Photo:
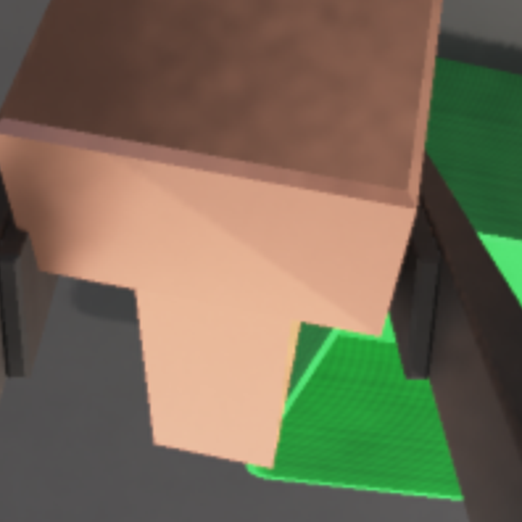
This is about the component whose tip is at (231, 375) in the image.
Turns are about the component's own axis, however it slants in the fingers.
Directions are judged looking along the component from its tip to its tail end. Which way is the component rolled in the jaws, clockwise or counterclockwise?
Counterclockwise
